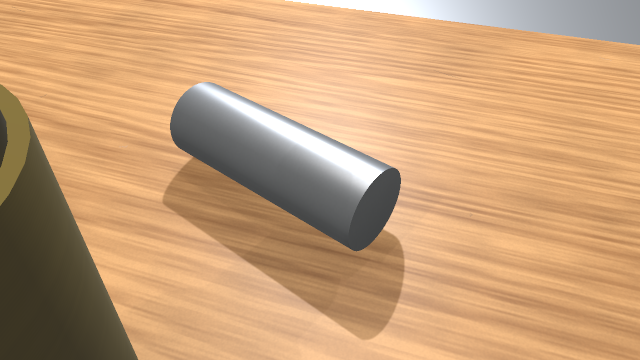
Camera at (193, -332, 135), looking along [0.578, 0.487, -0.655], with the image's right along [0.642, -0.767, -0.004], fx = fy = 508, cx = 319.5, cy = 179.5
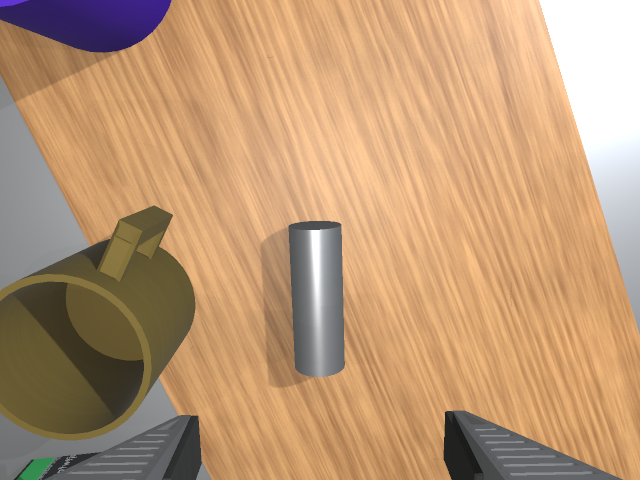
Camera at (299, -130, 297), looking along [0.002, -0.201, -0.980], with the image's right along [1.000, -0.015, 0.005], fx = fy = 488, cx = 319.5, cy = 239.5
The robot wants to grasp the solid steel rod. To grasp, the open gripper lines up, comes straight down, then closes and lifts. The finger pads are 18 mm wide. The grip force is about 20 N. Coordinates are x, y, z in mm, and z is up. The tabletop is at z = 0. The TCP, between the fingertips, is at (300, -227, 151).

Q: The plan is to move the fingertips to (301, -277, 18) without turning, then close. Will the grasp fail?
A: Yes.

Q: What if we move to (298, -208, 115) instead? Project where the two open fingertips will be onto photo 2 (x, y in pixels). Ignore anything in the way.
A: (215, 341) and (419, 337)

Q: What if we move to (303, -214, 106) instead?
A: (232, 345) and (426, 342)

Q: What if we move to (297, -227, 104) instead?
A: (219, 373) and (409, 369)

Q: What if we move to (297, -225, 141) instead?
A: (198, 417) and (428, 413)

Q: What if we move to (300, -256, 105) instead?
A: (229, 436) and (414, 433)

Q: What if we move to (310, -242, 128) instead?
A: (244, 436) and (454, 433)

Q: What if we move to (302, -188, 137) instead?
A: (210, 313) and (445, 309)
